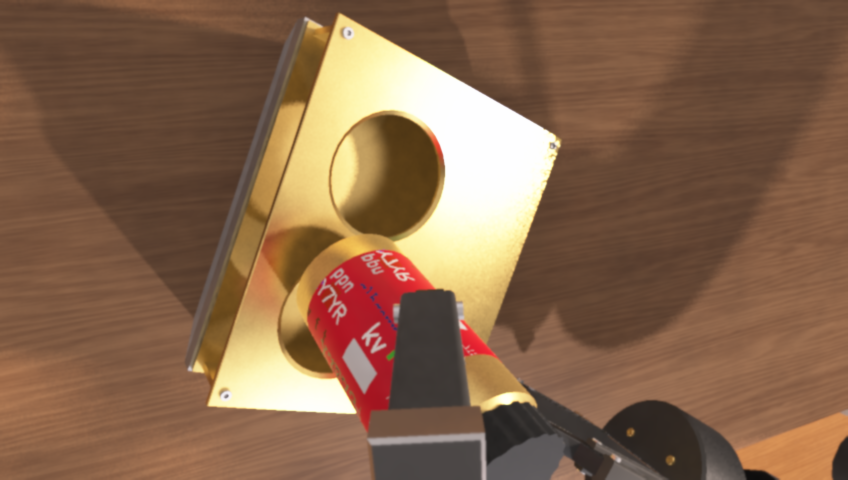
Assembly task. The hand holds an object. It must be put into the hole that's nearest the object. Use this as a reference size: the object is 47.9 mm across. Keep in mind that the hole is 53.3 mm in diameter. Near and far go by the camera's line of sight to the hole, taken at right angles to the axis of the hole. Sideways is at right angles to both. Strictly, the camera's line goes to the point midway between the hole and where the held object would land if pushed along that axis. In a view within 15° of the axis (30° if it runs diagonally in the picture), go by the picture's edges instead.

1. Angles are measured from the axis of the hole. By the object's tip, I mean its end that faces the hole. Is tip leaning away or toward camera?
toward
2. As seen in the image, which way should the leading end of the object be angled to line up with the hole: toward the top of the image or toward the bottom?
bottom
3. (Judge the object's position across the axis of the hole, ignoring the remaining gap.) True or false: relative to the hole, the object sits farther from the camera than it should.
False
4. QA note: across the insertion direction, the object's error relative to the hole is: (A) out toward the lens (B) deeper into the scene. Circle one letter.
A
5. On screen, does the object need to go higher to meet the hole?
No
